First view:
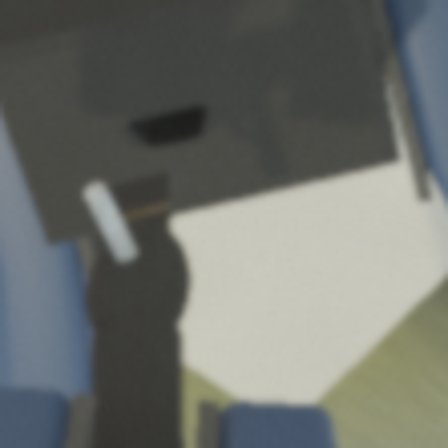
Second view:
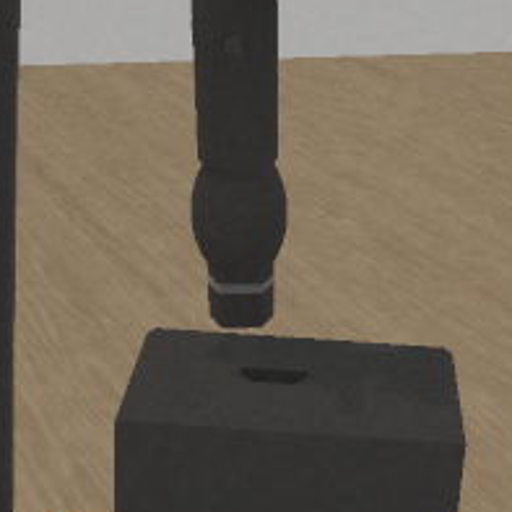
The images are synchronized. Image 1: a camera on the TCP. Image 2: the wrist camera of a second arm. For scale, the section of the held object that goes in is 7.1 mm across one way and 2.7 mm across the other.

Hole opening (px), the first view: (171,128)
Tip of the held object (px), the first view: (139,189)
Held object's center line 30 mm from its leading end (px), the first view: (136,425)
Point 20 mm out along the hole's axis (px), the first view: (171,237)
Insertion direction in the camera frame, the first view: [-0.03, -0.47, 0.88]
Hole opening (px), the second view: (273,376)
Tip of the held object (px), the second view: (241,321)
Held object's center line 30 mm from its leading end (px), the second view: (235,60)
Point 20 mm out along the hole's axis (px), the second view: (282,205)
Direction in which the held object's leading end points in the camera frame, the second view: [-0.02, 0.83, 0.55]
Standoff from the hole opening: 7.1 mm
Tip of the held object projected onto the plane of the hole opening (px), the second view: (239,380)
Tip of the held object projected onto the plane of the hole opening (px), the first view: (140,152)
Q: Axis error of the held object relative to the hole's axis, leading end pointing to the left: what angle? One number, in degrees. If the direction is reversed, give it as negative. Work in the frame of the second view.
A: -3
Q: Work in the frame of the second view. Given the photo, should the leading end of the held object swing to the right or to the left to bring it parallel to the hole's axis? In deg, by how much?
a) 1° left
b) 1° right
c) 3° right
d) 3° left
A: d
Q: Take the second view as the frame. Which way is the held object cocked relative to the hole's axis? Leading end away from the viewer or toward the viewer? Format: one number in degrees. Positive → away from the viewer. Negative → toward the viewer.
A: 10
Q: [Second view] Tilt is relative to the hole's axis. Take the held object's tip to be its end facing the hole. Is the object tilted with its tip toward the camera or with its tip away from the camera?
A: It's tilted 10° with its tip away from the camera.
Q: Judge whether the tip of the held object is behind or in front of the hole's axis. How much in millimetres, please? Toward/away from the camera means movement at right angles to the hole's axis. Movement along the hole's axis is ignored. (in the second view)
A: In front, 1.6 mm
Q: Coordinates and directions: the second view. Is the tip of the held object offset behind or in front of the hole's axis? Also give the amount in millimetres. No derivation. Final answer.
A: In front, 1.6 mm
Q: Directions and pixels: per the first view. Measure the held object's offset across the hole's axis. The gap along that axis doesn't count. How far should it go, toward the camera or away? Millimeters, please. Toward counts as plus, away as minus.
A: +2.7 mm
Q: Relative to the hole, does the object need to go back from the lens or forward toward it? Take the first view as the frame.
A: Forward toward the lens, 2.7 mm.
